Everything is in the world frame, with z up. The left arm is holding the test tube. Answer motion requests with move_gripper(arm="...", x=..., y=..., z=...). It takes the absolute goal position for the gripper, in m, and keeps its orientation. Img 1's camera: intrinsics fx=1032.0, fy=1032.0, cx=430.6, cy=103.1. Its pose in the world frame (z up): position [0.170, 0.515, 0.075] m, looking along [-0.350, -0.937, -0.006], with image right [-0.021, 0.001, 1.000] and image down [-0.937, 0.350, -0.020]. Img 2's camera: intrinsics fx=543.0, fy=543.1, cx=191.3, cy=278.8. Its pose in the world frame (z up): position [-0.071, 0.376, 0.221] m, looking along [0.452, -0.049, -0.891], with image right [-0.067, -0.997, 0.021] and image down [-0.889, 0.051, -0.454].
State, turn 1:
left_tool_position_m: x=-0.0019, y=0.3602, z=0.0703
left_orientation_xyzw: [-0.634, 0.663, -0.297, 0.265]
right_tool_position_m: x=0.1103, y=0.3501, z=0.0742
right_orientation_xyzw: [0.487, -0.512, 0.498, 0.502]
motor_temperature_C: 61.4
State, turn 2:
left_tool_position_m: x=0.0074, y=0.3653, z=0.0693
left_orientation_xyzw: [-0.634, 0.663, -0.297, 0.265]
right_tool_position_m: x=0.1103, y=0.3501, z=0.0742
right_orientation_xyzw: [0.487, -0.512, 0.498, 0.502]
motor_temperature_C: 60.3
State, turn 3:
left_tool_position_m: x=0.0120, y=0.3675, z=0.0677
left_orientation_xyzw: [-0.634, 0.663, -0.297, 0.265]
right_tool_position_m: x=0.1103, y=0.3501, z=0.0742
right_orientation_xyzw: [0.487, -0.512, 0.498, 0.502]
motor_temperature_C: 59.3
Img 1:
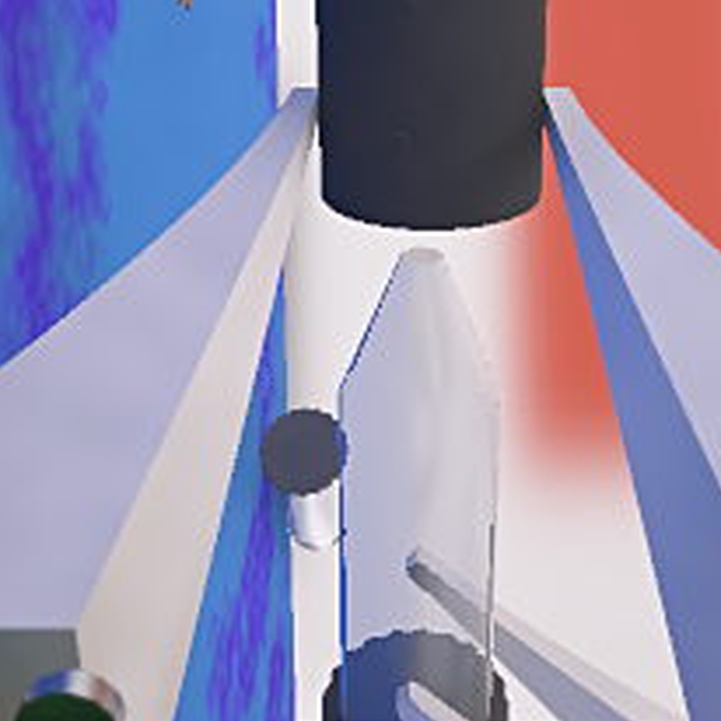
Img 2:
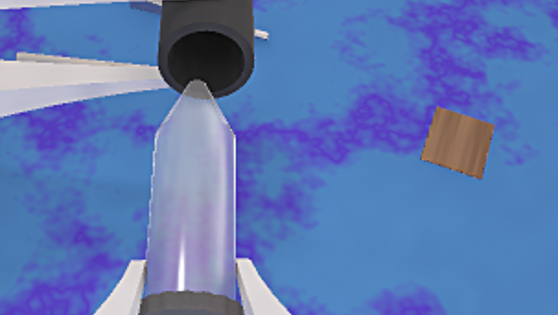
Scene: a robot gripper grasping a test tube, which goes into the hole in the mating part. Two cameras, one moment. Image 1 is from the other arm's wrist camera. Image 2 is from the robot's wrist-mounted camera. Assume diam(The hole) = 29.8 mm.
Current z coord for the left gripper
0.0677
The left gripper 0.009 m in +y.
move_gripper(arm="left", x=0.0120, y=0.3765, z=0.0677)
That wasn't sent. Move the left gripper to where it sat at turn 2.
move_gripper(arm="left", x=0.0074, y=0.3653, z=0.0693)
